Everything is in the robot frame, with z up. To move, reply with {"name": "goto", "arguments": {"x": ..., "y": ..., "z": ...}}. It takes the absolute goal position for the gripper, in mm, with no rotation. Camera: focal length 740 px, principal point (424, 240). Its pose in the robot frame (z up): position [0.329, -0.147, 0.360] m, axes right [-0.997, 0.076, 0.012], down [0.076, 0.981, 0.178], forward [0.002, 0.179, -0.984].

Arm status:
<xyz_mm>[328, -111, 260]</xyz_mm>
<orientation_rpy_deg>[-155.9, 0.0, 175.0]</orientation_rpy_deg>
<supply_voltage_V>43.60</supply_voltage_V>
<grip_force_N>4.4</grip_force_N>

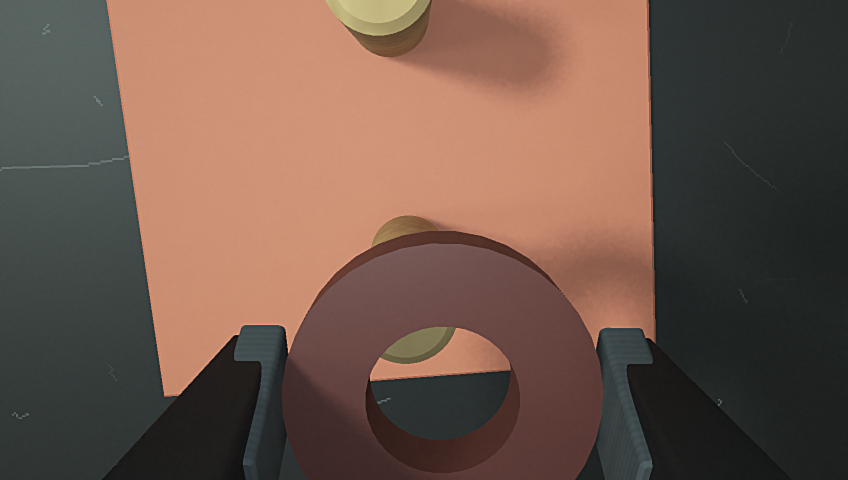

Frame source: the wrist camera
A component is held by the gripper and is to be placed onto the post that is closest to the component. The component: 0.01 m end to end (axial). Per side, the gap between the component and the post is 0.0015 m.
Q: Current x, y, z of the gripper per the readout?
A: [328, -111, 260]
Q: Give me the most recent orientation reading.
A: [-155.9, 0.0, 175.0]
